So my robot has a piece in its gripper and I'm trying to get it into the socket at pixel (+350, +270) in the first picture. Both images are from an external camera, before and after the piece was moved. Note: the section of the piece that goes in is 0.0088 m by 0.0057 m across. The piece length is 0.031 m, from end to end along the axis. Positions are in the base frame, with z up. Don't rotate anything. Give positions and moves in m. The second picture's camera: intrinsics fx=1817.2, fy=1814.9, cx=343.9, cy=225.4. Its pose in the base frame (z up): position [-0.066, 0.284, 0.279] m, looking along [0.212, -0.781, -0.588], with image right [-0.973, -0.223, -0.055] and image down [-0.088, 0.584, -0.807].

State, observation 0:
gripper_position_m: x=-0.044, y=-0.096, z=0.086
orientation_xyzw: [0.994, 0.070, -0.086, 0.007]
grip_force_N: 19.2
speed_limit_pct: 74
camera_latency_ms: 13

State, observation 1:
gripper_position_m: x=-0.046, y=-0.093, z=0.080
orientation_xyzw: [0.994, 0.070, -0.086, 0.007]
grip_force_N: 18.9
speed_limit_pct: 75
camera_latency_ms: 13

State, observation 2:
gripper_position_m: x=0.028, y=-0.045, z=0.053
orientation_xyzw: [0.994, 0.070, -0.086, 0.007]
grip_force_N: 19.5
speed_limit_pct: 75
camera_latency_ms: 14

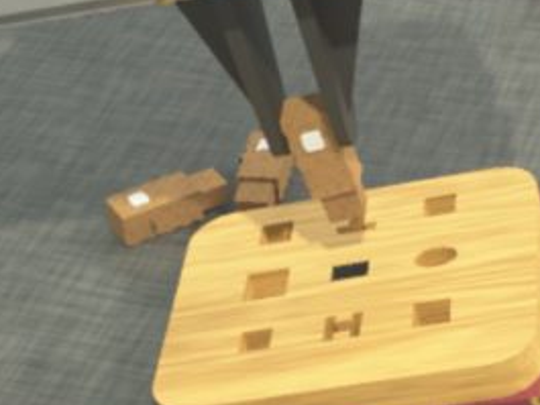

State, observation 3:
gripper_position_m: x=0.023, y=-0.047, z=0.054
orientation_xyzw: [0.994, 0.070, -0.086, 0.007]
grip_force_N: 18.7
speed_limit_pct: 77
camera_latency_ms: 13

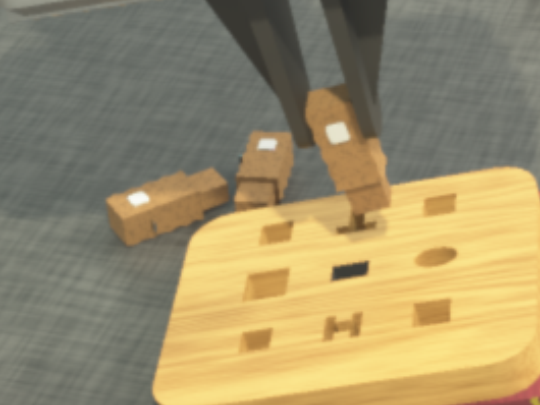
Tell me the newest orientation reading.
[0.994, 0.070, -0.086, 0.007]
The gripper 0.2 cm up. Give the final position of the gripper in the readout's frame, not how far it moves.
x=0.023, y=-0.047, z=0.056
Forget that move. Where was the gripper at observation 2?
x=0.028, y=-0.045, z=0.053
